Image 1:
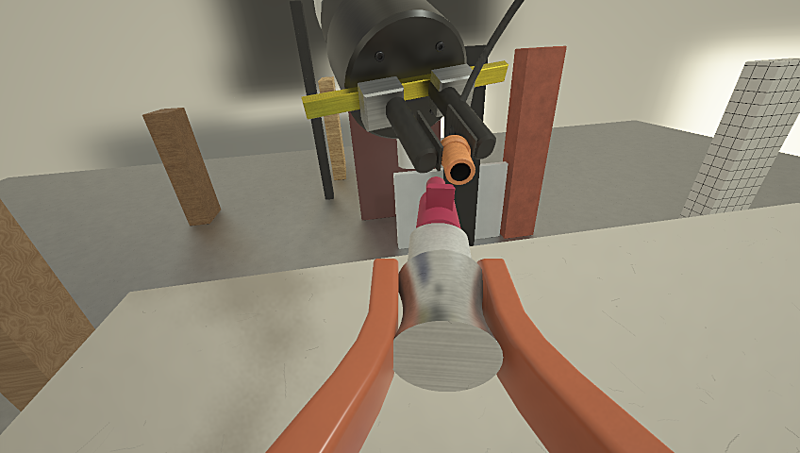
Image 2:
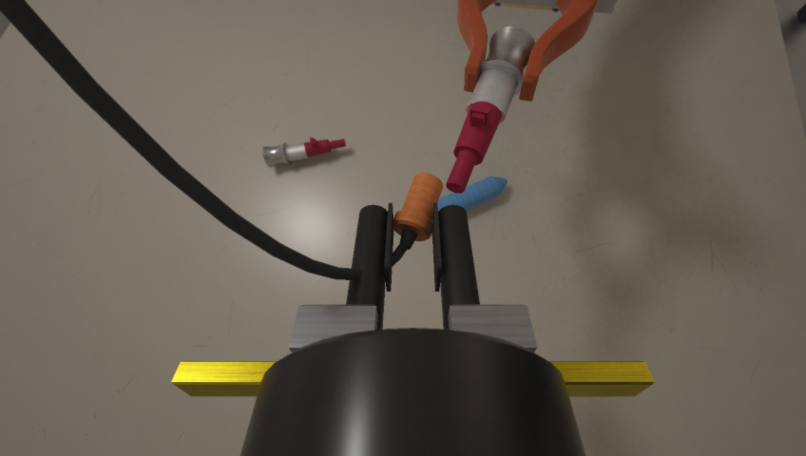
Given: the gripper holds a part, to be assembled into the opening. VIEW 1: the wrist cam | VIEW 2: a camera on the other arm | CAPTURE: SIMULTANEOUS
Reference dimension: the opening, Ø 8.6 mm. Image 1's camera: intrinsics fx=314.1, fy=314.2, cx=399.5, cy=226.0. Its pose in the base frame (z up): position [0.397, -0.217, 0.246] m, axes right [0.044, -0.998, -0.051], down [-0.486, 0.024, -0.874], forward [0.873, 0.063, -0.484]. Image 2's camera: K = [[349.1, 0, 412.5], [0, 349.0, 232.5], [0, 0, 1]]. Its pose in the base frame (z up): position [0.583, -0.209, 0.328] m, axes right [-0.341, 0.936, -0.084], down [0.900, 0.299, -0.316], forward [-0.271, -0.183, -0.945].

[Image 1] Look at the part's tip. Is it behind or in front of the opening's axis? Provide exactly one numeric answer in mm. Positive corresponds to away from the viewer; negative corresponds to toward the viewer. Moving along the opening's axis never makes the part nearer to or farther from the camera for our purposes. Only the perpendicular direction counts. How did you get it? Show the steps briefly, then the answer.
Image 1: tip at [435, 185], opening at [460, 172]
Image 2: tip at [454, 188], opening at [428, 181]
Let g be the gap along the axis, d the offset away from image 1's camera, and s the offset to the right in image 1
s ≈ -11.2 mm
In image 1 it looks 1.5 mm out along the axis: 0.47 g + 0.88 d + 0.08 s = 1.5
In image 2 it looks 1.1 mm out along the axis: 0.85 g - 0.52 d + 0.04 s = 1.1
Solving: g = 2.6 mm, d = 1.3 mm
=> 1.3

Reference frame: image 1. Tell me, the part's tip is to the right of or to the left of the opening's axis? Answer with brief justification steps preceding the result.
Tip at [435, 185], opening at [460, 172]
Gap along the axis ≈ 2.6 mm
Pushed straight in, it lands at [435, 182]
Its miss has a component of 27.0 px to the left
Scale that way ≈ 2.41 px/mm
Offset = 27.0 / 2.41 = 11.2 mm
=> Left

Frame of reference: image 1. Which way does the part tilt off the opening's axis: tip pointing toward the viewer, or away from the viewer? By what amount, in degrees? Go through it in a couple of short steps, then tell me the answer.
Tip at [435, 185]
50 mm back along its center line: [439, 259]
If it were straight, that would be at [451, 267]
The difference has a component of 10.4 px toward the viewer
At about 2.56 px/mm, that's 10.4 / 2.56 = 4.1 mm
Its rear end leans asin(4.1 / 50) = 5° that way, so its tip points away from the viewer
=> Away, 5 degrees

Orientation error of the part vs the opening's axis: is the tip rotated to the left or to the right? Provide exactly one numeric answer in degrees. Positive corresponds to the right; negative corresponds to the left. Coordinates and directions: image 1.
3
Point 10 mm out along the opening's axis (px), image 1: [464, 183]
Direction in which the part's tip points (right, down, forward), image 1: [0.08, -0.53, 0.84]
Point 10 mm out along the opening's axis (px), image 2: [435, 162]
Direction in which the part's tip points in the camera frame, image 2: [-0.38, 0.87, -0.32]
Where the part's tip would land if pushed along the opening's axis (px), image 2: [453, 193]

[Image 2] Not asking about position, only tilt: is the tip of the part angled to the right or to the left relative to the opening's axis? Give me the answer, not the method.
Left
